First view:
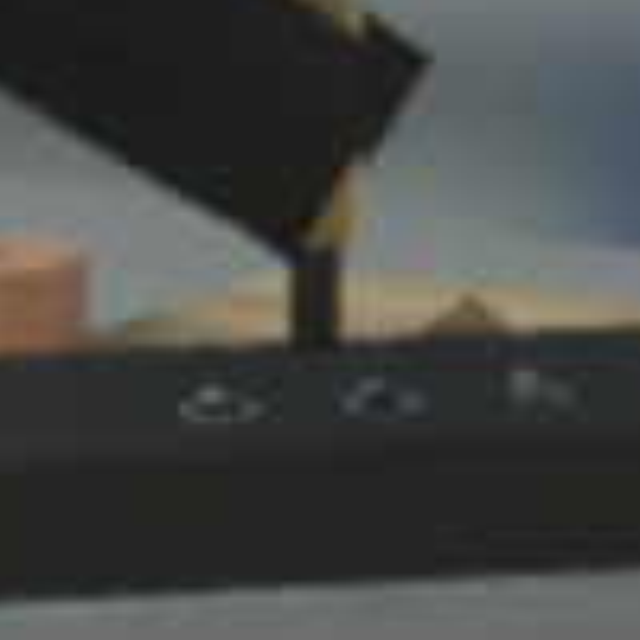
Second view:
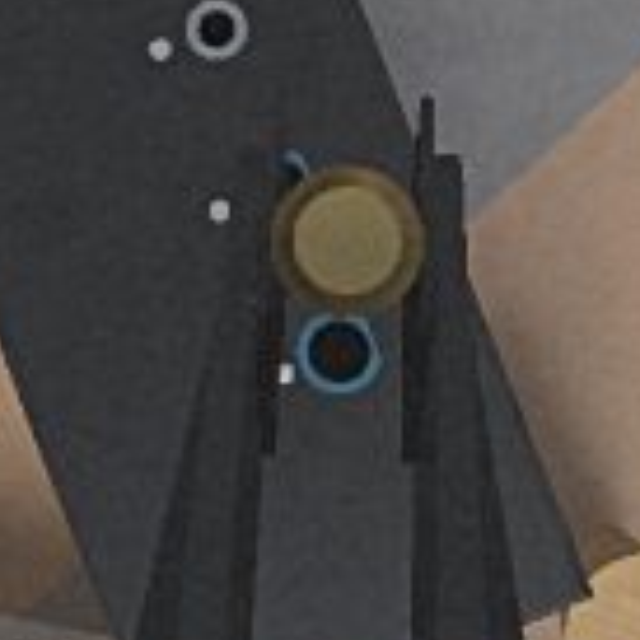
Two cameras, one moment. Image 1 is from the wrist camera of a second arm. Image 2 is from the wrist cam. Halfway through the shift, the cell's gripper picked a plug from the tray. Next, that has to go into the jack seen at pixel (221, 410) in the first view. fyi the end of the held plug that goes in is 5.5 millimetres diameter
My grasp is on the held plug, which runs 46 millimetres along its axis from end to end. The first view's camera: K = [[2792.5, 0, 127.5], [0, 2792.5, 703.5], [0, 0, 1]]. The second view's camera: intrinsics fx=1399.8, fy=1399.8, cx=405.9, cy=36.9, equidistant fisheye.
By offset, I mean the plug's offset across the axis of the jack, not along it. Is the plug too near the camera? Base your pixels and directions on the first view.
Yes
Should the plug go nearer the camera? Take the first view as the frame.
No
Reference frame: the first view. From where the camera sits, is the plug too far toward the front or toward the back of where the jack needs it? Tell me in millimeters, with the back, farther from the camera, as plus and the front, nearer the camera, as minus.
-2.8 mm
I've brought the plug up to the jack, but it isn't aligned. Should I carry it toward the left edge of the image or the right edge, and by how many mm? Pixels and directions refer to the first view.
The left edge, 9.6 mm
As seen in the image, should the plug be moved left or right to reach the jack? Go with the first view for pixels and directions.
Left
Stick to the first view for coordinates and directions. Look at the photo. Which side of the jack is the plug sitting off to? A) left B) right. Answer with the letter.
B
